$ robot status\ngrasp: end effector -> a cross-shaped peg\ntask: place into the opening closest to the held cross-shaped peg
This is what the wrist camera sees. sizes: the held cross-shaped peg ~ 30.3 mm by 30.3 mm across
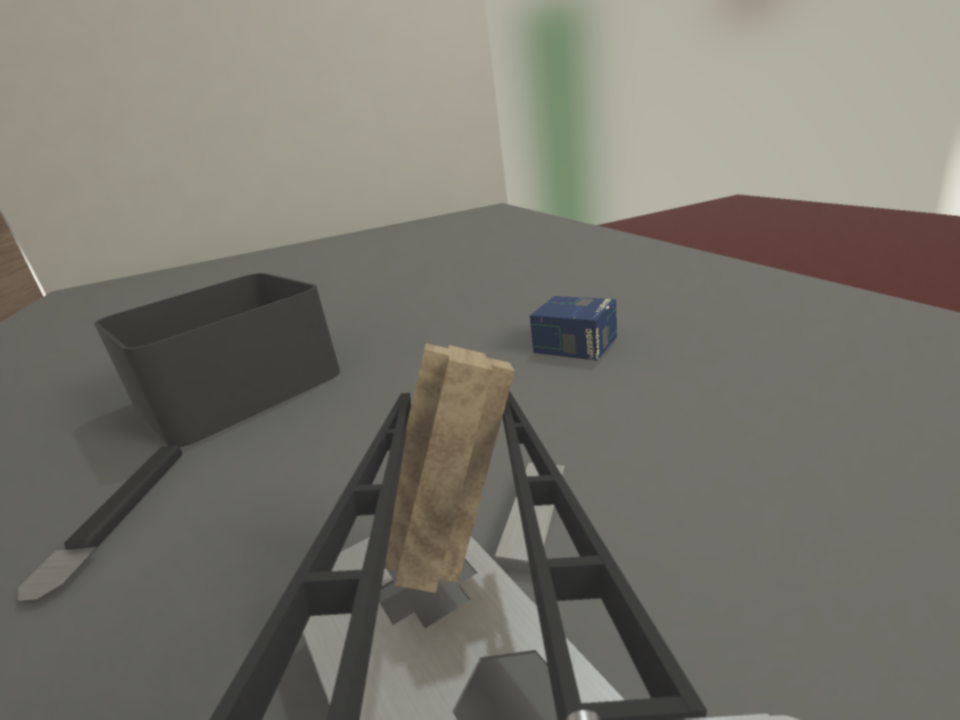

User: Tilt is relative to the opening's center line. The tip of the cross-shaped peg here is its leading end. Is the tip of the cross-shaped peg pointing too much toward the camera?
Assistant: Yes
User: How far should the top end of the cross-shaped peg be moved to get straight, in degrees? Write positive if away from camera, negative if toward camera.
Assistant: -9°
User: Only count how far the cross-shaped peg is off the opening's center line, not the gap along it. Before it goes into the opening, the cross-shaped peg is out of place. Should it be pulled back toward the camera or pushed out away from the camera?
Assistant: Pulled back
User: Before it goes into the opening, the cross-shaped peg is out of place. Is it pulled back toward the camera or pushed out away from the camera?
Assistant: Pushed out
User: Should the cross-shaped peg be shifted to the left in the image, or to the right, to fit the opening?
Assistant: It should be shifted to the right.
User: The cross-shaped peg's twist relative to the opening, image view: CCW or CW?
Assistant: CW
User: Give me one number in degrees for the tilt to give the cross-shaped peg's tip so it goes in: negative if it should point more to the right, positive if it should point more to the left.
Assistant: -25°
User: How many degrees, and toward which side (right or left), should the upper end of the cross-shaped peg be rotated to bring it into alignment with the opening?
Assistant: 25° to the left
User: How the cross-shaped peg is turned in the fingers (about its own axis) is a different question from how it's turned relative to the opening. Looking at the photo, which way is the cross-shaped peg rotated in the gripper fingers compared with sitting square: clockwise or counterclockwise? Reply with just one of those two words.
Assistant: counterclockwise
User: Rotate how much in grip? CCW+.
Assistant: -2°
